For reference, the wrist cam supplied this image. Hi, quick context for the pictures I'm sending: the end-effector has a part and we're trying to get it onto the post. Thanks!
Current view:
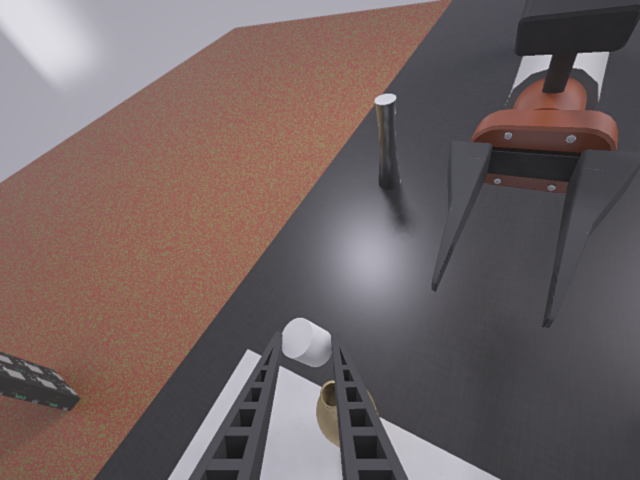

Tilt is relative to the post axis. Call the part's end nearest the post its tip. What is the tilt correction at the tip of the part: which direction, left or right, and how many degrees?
Left, 21°
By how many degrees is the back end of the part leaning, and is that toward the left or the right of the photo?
21°, toward the left.
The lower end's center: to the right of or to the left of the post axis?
left
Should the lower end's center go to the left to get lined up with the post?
no
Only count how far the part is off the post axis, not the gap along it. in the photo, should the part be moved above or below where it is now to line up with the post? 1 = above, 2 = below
2
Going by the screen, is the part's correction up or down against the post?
The correction is down on the screen.
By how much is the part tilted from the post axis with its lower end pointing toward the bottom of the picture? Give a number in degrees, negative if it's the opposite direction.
-2
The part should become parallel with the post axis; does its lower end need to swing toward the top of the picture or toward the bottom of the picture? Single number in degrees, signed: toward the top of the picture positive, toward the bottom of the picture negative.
-2
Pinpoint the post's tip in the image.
(332, 394)
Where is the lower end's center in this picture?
(317, 347)
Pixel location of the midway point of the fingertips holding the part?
(307, 336)
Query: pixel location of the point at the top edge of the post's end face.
(332, 380)
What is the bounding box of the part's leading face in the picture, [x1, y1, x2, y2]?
[303, 329, 333, 367]
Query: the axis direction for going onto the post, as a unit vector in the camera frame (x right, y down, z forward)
[0.24, 0.62, 0.75]
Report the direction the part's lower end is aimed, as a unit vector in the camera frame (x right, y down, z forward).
[0.57, 0.50, 0.66]
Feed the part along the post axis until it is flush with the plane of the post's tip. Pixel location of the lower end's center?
(326, 362)
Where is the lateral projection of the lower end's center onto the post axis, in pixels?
(323, 382)
